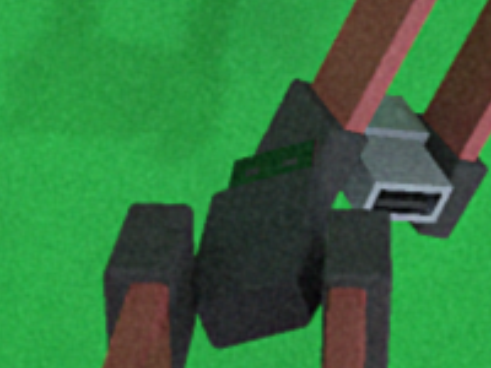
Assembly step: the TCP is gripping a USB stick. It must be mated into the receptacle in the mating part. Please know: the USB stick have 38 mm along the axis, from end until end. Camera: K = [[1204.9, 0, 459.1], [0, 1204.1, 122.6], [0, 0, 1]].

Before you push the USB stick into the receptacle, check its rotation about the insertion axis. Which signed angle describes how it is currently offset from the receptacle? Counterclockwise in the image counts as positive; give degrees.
+38°
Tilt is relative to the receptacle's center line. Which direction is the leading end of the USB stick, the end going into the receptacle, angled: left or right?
right
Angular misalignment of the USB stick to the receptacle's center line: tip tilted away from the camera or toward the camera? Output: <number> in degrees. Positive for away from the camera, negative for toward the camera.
23
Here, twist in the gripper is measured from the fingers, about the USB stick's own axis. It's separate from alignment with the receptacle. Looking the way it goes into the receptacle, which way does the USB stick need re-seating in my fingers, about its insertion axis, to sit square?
Clockwise
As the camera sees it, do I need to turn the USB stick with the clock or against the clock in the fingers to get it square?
with
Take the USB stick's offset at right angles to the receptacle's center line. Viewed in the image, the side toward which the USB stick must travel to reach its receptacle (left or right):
Right
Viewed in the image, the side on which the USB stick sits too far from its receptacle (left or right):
Left
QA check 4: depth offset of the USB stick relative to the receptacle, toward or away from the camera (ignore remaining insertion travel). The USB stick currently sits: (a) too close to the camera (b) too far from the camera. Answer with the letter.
a
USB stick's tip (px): (279, 162)
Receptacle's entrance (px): (406, 202)
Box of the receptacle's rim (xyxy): [368, 189, 443, 215]
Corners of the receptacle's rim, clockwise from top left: (380, 189), (443, 193), (431, 215), (368, 212)
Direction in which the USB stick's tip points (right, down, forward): [-0.06, -0.42, 0.91]
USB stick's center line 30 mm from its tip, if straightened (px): (364, 310)
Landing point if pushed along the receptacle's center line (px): (268, 143)
